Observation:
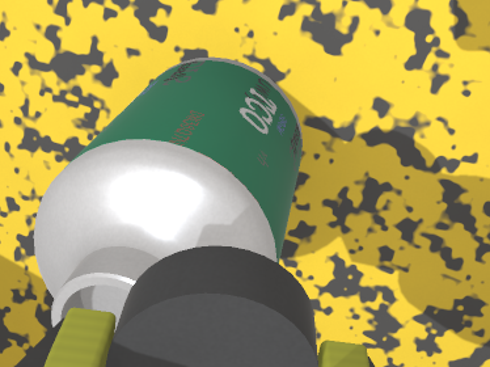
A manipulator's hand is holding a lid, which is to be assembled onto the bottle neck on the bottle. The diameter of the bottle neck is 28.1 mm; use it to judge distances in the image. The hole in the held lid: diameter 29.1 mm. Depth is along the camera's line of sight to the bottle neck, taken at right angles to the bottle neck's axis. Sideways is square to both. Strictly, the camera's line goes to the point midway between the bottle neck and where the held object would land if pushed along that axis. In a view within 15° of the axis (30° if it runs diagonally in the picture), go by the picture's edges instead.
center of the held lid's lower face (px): [219, 324]
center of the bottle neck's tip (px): [112, 330]
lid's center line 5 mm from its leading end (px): [216, 347]
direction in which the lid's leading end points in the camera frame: [0.00, -0.33, 0.94]
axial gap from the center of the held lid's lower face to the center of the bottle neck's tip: 12.0 mm
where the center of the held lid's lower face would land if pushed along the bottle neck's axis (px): [233, 278]

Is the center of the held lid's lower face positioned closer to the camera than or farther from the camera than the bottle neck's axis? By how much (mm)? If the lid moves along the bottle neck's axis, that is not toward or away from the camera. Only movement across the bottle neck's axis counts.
closer, 25.3 mm

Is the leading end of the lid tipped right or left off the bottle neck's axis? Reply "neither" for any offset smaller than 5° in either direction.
left

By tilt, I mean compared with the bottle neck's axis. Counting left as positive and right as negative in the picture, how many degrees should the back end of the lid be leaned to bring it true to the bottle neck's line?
8°
